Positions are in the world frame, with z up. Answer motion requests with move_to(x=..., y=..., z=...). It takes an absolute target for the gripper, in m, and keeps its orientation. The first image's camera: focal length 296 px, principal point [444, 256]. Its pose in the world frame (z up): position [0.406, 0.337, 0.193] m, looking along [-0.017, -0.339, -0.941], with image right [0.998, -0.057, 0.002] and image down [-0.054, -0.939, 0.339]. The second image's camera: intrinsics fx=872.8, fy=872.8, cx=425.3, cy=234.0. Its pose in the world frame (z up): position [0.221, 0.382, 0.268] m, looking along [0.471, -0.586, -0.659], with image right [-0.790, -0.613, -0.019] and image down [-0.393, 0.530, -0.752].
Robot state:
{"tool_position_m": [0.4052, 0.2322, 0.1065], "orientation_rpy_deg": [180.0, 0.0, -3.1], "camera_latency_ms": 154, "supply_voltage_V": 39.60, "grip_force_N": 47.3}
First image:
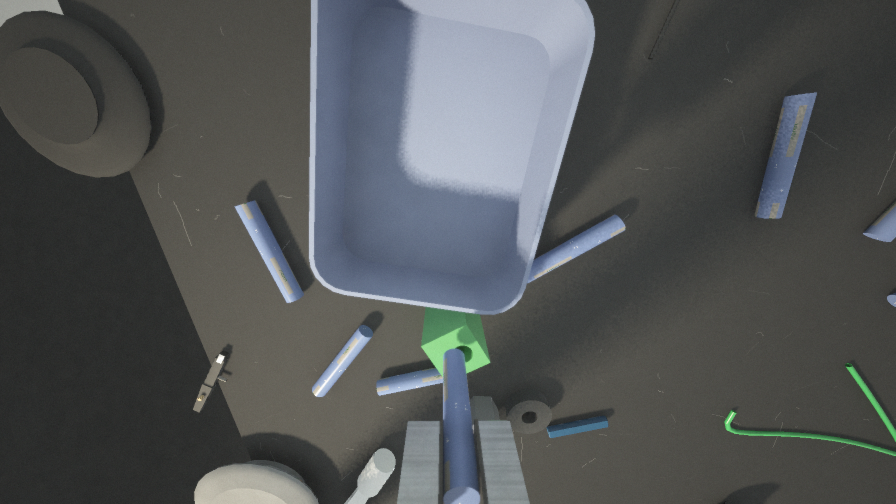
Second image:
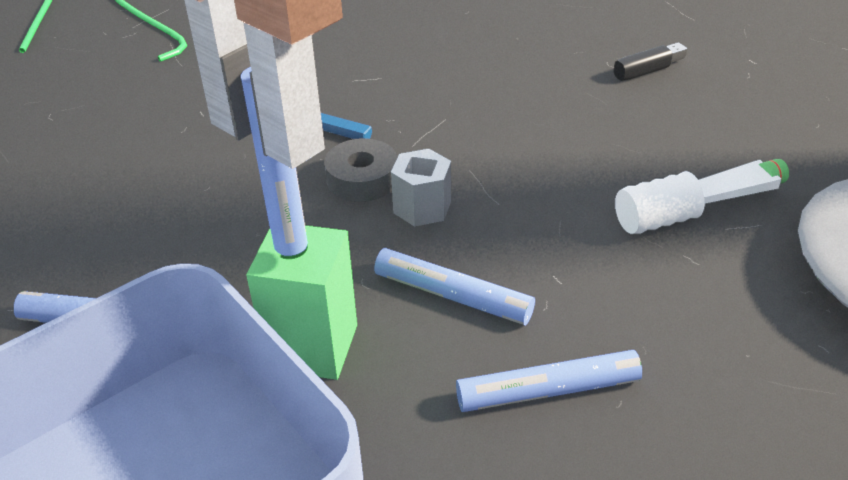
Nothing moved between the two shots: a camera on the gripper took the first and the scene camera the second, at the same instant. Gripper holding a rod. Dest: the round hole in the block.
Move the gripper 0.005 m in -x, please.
move_to(x=0.4002, y=0.2322, z=0.1065)
